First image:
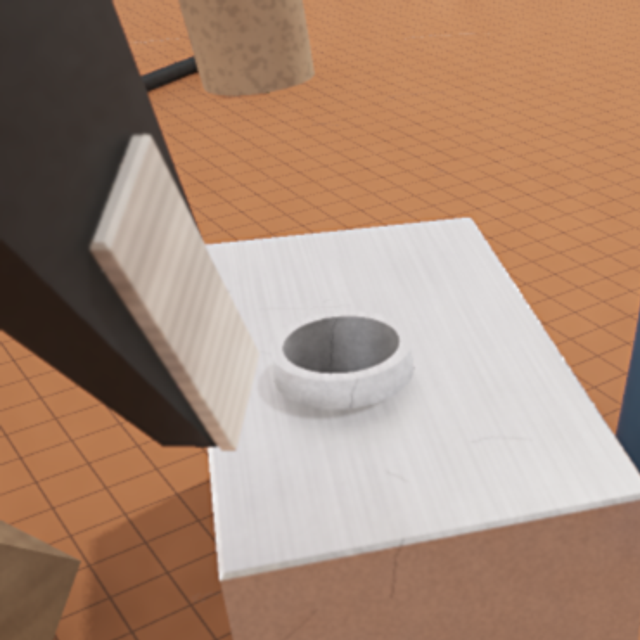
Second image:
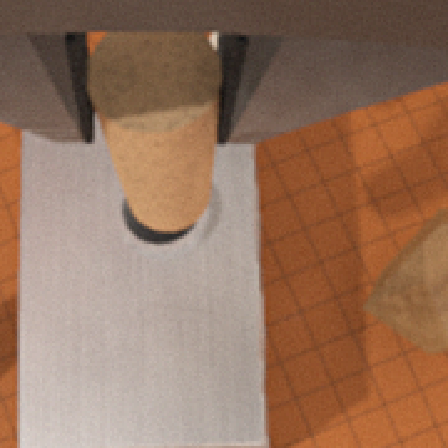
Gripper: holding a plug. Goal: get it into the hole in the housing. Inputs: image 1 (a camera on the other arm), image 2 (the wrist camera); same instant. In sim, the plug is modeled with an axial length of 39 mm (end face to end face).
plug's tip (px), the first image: (259, 79)
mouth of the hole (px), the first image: (341, 343)
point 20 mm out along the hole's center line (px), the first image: (324, 183)
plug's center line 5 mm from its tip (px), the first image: (248, 31)
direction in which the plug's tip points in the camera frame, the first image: [0.07, 0.83, 0.56]
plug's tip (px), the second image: (168, 192)
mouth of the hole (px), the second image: (160, 207)
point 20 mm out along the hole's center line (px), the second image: (143, 165)
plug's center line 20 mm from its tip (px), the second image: (162, 141)
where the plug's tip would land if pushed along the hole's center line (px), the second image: (189, 251)
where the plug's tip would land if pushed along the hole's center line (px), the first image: (291, 316)
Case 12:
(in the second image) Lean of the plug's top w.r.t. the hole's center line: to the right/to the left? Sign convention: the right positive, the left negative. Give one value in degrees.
4
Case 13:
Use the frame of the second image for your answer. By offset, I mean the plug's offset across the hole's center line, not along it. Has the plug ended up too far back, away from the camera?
No
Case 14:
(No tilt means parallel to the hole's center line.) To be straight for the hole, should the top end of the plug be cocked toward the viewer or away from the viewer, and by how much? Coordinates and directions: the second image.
Away from the viewer, 4°
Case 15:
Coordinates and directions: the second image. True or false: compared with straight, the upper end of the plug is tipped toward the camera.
True
